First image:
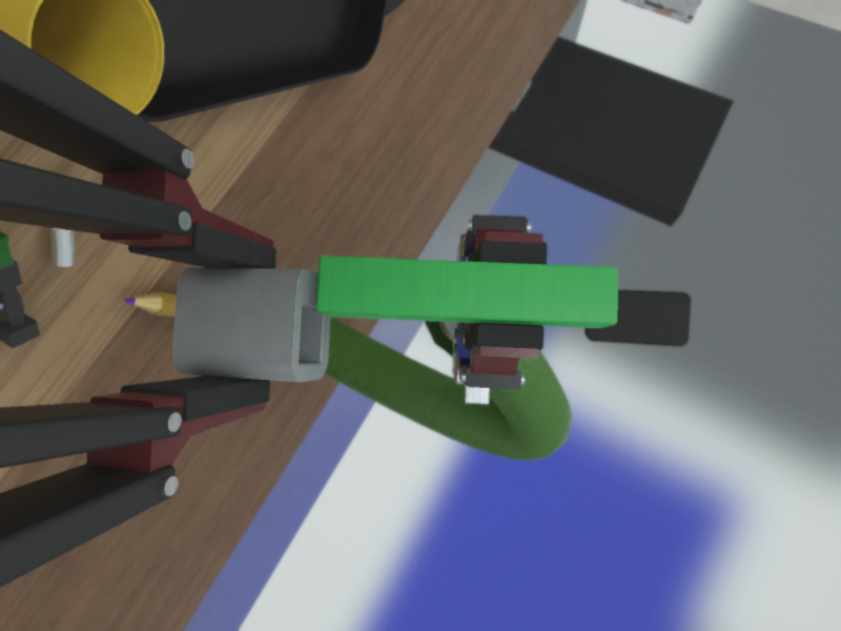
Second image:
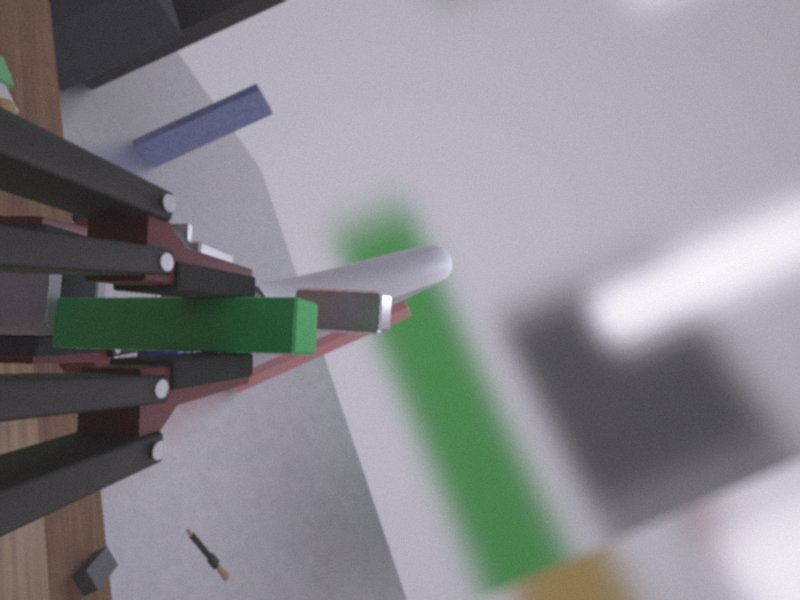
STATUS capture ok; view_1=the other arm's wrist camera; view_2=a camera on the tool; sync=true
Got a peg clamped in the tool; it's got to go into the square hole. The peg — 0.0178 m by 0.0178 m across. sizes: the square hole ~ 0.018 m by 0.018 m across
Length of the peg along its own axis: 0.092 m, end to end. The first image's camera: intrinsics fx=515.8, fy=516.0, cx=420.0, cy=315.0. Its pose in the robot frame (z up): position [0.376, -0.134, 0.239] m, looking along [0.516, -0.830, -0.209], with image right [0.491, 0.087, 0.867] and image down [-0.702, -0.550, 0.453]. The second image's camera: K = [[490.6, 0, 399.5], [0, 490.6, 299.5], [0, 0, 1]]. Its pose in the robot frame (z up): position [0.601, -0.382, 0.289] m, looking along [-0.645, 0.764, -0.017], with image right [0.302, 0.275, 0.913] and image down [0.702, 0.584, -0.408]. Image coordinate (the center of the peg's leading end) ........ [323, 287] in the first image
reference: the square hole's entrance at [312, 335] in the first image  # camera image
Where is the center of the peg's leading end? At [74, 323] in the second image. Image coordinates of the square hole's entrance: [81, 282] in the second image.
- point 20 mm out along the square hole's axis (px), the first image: [373, 337]
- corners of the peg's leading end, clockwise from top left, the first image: [319, 258], [329, 267], [326, 314], [315, 309]
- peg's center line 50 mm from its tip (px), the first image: [476, 293]
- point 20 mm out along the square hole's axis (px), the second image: [131, 283]
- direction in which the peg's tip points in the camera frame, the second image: [-0.97, 0.00, 0.23]
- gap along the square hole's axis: 1.4 mm
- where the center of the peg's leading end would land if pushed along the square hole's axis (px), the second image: [71, 323]
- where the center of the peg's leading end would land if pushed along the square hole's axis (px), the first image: [319, 287]

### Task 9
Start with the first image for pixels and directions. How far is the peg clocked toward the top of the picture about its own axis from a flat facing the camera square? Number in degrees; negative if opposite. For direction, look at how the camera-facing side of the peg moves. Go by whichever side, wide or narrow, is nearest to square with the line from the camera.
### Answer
8

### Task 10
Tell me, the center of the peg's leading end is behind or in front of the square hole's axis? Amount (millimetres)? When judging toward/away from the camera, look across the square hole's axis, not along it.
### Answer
behind, 4.1 mm

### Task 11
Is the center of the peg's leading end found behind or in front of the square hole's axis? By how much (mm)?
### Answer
behind, 4.1 mm

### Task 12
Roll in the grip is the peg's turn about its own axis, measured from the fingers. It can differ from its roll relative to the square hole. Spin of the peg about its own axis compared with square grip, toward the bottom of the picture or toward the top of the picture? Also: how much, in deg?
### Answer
up, 4°

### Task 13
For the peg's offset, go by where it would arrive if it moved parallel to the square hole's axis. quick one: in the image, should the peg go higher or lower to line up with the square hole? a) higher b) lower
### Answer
b

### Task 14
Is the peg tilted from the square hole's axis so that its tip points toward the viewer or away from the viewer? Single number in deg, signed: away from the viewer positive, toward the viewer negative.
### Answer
-8
